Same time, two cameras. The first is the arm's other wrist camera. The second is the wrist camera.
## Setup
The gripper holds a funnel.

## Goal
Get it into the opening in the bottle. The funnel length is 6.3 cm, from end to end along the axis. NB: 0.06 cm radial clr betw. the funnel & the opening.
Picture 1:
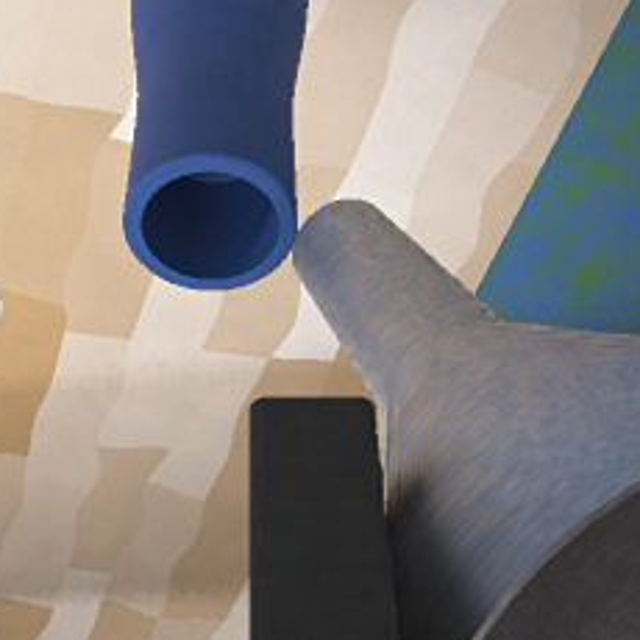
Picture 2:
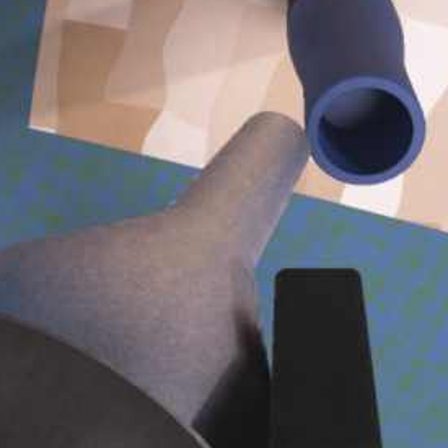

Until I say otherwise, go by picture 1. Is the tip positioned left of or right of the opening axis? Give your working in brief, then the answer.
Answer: Tip at [340, 245], opening at [210, 227]
Gap along the axis ≈ 3.7 mm
Pushed straight in, it lands at [338, 225]
Its miss has a component of 128.4 px right
Scale that way ≈ 8.65 px/mm
Offset = 128.4 / 8.65 = 14.8 mm
Answer: right

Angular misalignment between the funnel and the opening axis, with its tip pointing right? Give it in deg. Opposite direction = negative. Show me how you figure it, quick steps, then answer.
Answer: Tip at [340, 245]
50 mm back along its center line: [589, 541]
If it were straight, that would be at [375, 632]
The difference has a component of 213.3 px right
At about 12.38 px/mm, that's 213.3 / 12.38 = 17.2 mm
Its rear end leans asin(17.2 / 50) = 20° that way, so its tip points left
Answer: -20

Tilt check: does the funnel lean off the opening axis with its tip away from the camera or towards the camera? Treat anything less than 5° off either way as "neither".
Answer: away
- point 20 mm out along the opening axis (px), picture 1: [205, 348]
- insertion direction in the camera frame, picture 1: [0.00, -0.62, 0.79]
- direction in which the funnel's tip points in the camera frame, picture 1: [-0.34, -0.46, 0.82]
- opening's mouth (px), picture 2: [365, 132]
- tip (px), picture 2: [276, 143]
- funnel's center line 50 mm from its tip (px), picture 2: [124, 367]
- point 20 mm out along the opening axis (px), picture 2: [377, 188]
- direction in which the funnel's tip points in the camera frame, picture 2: [0.34, -0.63, 0.70]
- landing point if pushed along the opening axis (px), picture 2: [276, 134]
